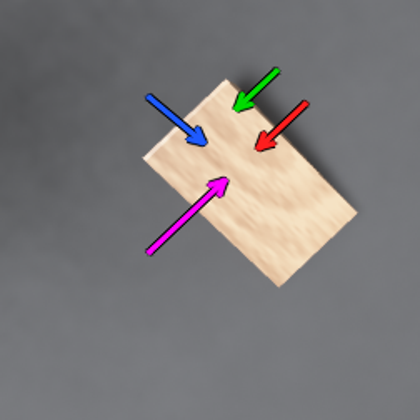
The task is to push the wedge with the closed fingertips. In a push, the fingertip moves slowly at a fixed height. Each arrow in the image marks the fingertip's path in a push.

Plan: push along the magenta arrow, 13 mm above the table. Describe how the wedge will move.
It slides along with almost no turn.
